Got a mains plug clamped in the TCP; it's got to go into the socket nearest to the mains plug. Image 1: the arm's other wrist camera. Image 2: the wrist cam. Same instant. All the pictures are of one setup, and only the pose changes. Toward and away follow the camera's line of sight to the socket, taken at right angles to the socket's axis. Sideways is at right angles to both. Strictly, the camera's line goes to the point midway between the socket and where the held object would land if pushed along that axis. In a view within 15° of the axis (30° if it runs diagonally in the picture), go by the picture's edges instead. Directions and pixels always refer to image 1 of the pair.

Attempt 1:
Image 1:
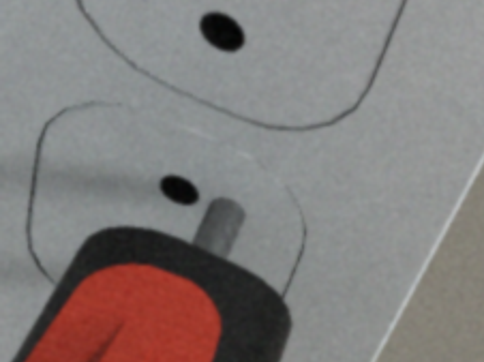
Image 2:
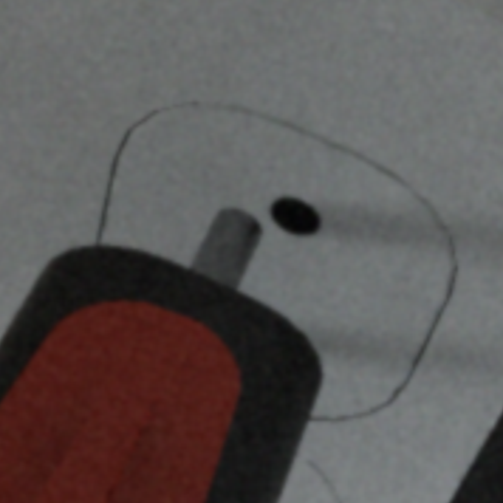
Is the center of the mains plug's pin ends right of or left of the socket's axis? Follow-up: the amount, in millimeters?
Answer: right, 5.0 mm

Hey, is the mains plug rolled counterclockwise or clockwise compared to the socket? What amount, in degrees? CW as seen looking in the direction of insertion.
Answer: clockwise, 6°
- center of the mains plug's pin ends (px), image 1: x=206, y=254
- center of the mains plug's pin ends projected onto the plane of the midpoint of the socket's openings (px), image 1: x=209, y=246

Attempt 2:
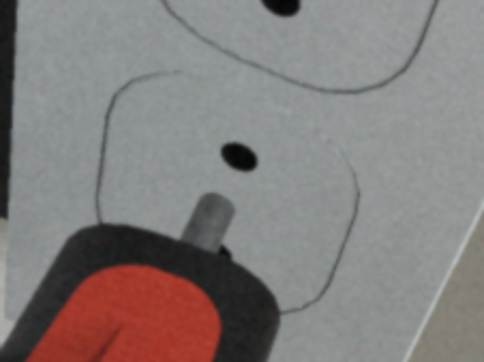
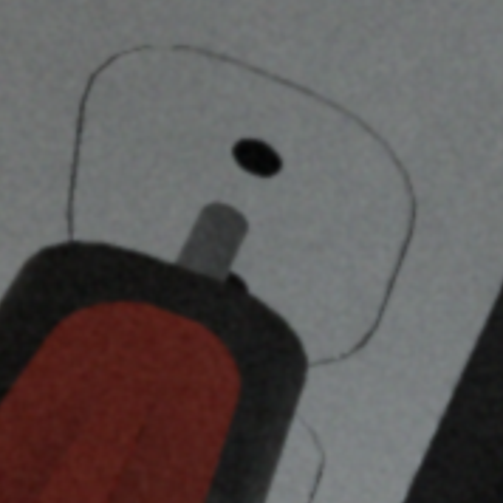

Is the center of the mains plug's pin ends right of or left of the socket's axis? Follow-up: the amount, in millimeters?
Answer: right, 0.2 mm

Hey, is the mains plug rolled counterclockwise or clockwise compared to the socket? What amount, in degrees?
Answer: 0°
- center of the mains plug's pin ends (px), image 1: x=206, y=253
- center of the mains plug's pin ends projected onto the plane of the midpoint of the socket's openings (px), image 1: x=227, y=207

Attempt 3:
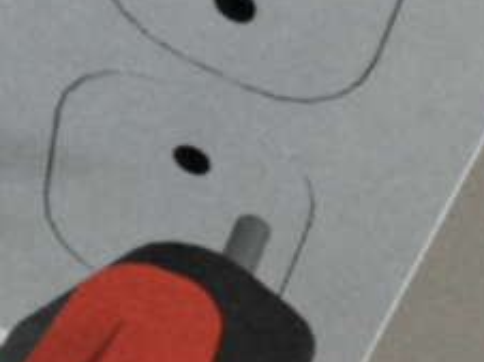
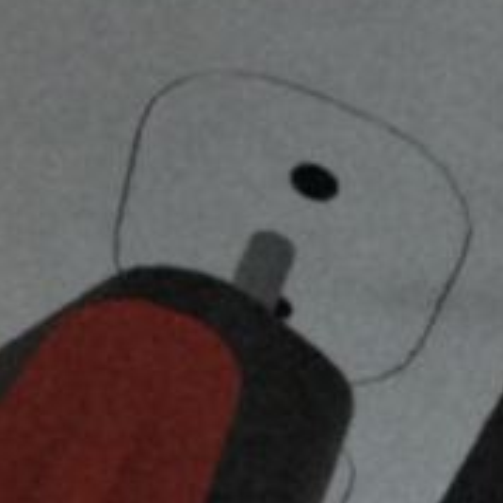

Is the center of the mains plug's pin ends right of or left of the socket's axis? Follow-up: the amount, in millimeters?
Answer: right, 5.5 mm

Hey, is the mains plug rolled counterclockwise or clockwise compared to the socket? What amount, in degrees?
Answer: clockwise, 27°
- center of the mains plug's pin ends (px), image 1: x=206, y=254
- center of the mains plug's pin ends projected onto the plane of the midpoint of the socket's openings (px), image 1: x=224, y=219

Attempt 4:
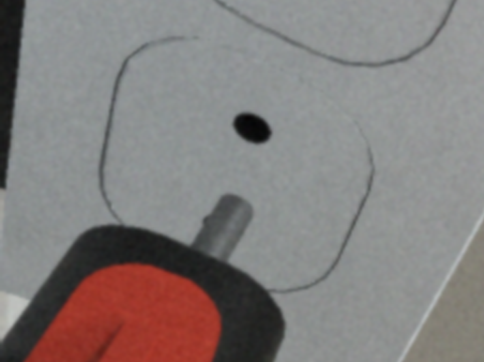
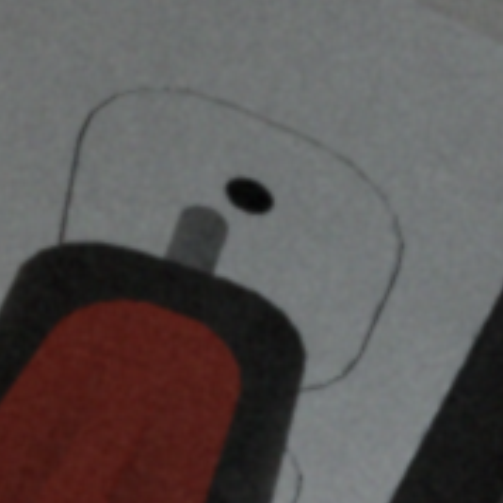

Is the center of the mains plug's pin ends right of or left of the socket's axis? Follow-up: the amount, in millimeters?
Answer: right, 2.4 mm

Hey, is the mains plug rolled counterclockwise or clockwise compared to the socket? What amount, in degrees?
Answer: counterclockwise, 1°
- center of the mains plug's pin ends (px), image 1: x=224, y=251
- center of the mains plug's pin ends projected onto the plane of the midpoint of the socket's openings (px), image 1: x=245, y=204
